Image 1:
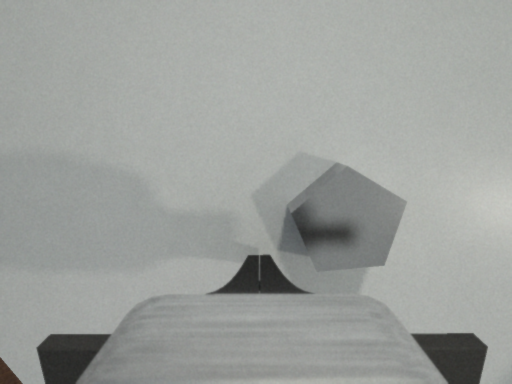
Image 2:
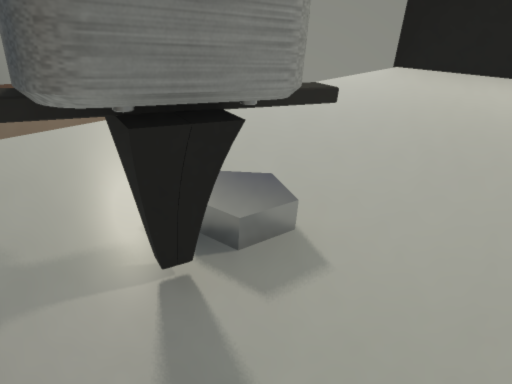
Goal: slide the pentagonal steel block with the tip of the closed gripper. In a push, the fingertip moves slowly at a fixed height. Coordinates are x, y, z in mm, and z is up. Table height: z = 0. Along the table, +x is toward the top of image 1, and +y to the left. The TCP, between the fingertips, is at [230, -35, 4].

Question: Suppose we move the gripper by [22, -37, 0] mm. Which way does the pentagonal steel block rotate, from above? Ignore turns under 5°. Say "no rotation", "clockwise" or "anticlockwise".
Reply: no rotation

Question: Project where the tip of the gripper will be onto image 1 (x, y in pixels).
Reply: [330, 222]

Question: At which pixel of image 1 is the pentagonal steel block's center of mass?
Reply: [343, 219]

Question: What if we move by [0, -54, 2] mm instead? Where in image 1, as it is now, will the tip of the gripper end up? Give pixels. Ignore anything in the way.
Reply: [361, 263]

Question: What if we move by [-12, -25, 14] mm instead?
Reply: [309, 298]

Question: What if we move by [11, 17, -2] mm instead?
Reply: [227, 240]
